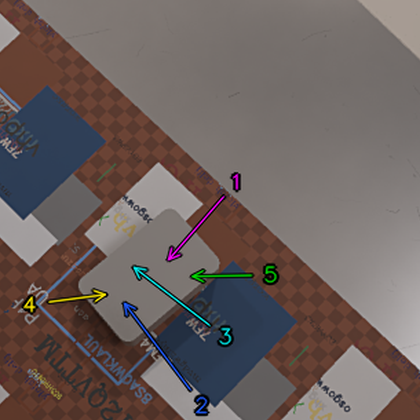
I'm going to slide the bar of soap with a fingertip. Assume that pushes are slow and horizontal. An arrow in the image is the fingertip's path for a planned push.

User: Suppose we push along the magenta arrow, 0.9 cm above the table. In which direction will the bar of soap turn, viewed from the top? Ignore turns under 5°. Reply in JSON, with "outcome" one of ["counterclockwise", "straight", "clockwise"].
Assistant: {"outcome": "straight"}
